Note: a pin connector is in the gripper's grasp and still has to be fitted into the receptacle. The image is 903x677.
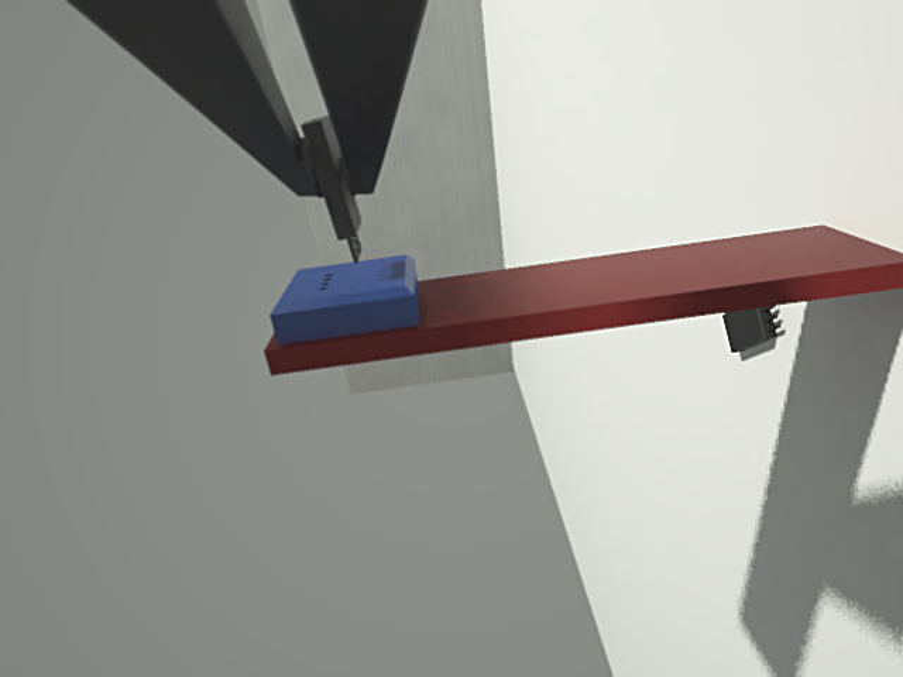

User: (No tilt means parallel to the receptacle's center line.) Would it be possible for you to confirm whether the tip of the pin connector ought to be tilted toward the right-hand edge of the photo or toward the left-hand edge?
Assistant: It ought to be tilted toward the left-hand edge.
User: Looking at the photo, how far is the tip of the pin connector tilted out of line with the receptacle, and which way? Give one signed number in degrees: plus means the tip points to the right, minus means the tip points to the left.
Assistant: 6°
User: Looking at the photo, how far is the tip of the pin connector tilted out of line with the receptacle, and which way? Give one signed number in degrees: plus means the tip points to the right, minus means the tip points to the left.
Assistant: 6°
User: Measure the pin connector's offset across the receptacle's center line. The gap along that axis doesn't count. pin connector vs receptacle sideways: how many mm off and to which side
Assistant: 9.0 mm, right
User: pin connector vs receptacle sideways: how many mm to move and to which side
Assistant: 9.0 mm, left
